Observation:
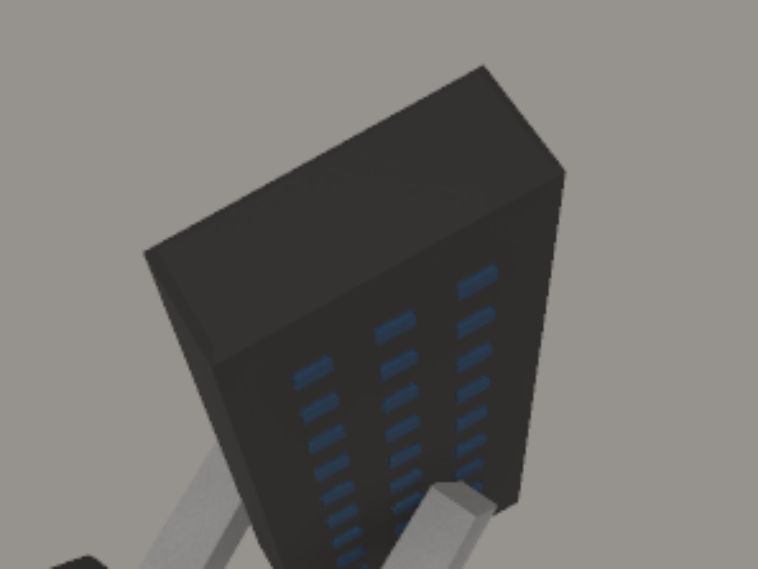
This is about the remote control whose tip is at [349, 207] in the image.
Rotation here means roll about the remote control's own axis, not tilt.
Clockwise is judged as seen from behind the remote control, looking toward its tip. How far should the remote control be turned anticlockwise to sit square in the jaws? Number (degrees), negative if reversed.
-23

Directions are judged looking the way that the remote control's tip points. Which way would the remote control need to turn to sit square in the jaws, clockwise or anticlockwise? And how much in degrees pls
clockwise, 23°

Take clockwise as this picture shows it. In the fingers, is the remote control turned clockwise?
yes
